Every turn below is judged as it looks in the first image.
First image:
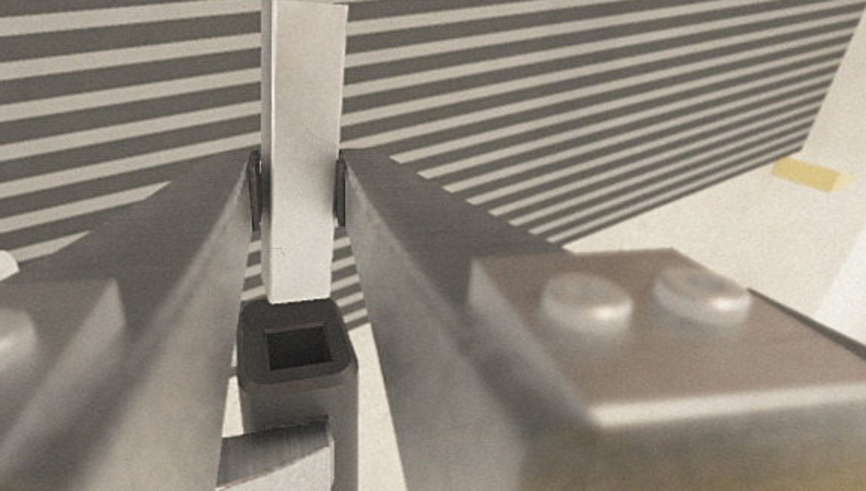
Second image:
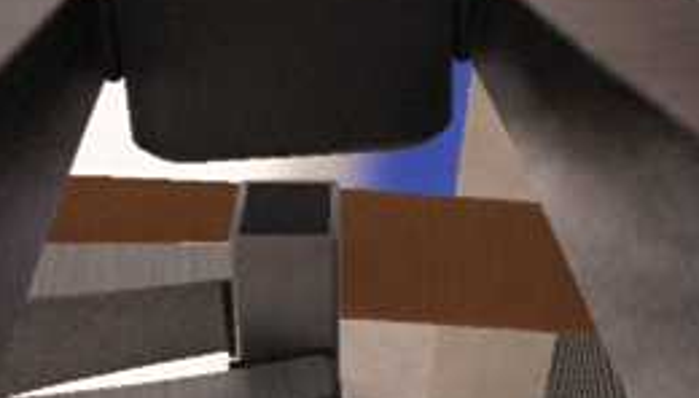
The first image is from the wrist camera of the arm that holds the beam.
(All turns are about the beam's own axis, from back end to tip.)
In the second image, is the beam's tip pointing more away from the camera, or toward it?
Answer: toward
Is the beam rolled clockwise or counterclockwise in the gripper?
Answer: counterclockwise
